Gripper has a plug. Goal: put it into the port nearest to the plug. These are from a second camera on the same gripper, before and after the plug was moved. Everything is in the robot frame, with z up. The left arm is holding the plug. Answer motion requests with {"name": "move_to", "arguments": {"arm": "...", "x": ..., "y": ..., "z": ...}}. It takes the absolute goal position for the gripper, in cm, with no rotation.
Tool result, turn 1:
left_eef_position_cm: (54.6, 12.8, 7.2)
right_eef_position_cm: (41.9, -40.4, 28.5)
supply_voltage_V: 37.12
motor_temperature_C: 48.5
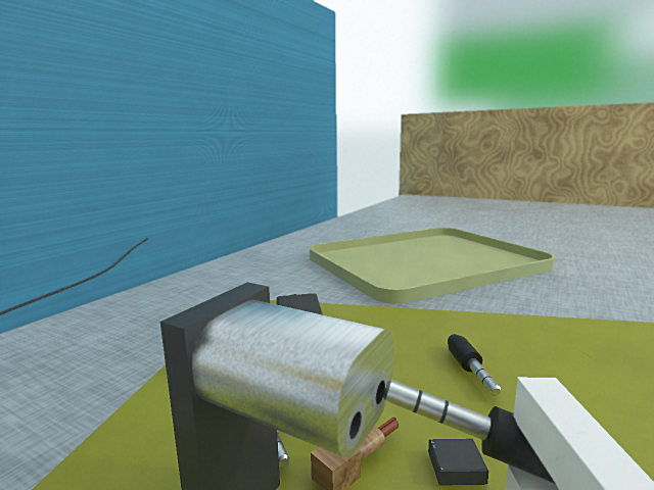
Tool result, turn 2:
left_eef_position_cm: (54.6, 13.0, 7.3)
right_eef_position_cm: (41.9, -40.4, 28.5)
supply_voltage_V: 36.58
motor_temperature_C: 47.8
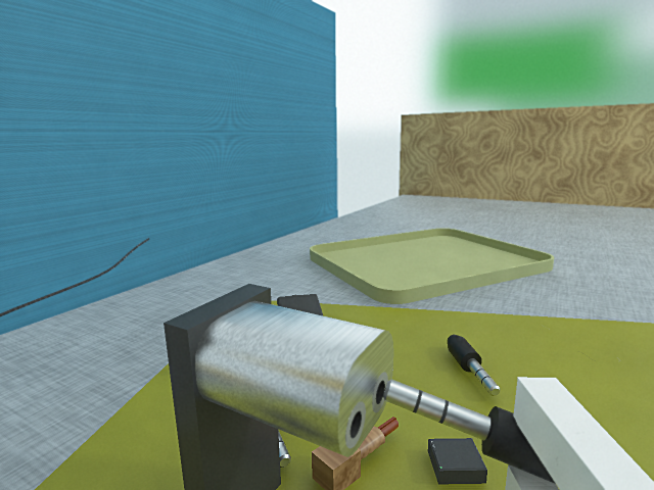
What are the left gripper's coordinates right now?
(54.6, 13.0, 7.3)
